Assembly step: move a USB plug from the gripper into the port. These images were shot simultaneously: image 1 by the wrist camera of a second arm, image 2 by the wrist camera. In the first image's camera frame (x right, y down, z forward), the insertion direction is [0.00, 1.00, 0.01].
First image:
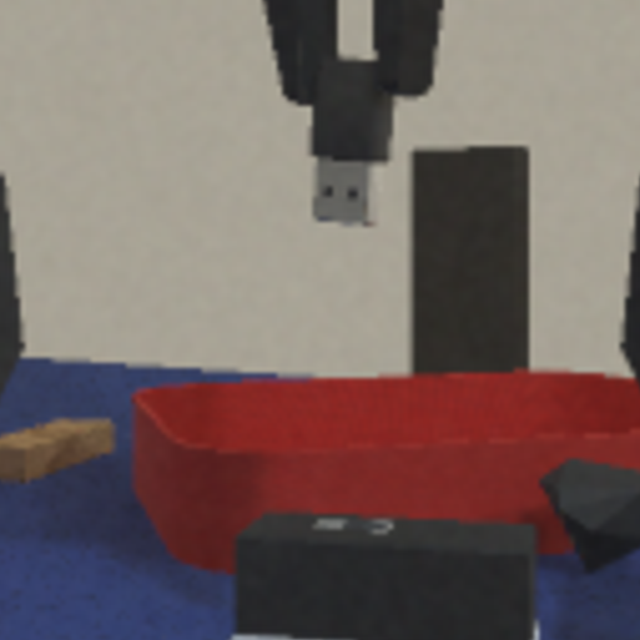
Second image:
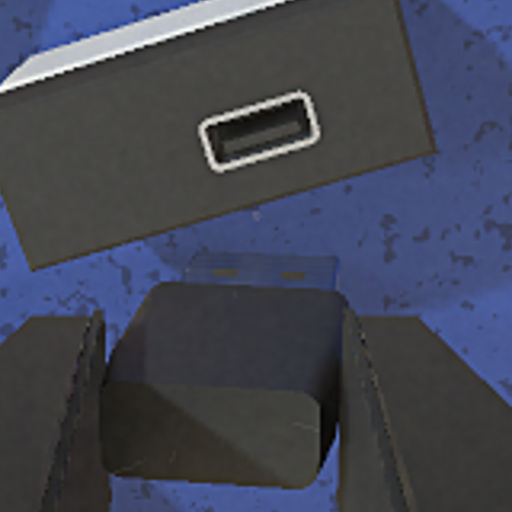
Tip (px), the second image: (267, 279)

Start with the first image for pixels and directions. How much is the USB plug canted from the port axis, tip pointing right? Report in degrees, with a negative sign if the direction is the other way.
-5

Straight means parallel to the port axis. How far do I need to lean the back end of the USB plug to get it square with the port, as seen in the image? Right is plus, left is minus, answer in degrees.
-5°
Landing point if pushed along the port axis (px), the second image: (273, 128)

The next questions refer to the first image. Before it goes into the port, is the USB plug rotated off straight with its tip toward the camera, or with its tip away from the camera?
It's rotated with its tip away from the camera.

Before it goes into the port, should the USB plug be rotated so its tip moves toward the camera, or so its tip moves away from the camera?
It should be rotated so its tip moves toward the camera.
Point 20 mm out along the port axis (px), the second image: (255, 171)
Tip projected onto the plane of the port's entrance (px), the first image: (345, 524)
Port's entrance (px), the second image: (259, 131)
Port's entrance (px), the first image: (354, 525)

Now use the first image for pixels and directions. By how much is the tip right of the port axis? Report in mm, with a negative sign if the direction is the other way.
-1.7

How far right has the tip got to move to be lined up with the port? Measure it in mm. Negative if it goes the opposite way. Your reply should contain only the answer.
1.7
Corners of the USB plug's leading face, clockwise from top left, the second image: (195, 249), (340, 256), (338, 308), (195, 301)
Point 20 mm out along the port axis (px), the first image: (353, 420)
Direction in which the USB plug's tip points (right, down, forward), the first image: [-0.08, 0.99, 0.06]

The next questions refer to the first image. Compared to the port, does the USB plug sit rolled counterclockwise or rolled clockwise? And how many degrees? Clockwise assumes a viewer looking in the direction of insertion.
18° clockwise
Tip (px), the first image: (343, 222)
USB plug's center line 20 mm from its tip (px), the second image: (232, 369)
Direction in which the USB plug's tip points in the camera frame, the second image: [0.15, -0.38, 0.91]

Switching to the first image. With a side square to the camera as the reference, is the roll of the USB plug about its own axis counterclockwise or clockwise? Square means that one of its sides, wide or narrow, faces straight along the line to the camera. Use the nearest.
Clockwise
